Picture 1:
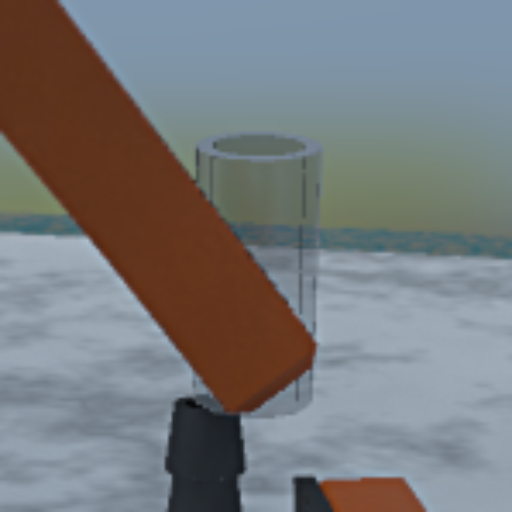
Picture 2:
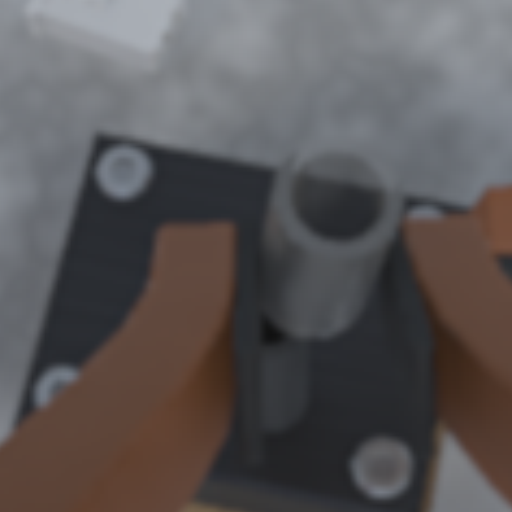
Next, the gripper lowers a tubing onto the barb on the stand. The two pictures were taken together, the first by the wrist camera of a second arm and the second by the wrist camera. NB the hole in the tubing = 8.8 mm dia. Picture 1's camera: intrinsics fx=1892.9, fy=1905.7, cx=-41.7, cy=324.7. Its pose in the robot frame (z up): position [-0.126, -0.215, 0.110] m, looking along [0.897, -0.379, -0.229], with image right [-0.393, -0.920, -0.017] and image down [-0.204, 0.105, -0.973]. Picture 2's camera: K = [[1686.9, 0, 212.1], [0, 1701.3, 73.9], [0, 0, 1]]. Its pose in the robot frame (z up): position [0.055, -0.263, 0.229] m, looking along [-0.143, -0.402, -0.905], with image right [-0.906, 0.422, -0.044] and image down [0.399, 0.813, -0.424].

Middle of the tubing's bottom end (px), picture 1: (252, 397)
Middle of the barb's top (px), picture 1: (206, 403)
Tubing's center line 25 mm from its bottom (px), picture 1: (258, 149)
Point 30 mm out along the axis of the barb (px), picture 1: (210, 106)
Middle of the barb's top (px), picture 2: (268, 326)
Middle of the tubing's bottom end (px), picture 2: (310, 283)
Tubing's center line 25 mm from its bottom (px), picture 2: (338, 197)
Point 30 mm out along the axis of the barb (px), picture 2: (264, 227)
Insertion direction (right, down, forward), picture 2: [0.04, 0.42, 0.90]
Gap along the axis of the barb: 1.8 mm
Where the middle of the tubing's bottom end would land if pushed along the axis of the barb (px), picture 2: (310, 288)
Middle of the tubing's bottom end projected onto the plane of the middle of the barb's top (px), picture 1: (251, 415)

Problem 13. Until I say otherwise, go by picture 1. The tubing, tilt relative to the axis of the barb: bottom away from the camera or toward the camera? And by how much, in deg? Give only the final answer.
Away, 5.2°

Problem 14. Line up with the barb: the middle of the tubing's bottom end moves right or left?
Left

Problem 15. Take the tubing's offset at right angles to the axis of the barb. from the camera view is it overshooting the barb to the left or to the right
to the right

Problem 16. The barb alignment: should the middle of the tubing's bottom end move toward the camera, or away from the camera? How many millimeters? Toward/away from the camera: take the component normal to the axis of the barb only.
Away, 4.0 mm

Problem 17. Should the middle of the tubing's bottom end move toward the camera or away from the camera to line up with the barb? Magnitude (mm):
Away, 4.0 mm
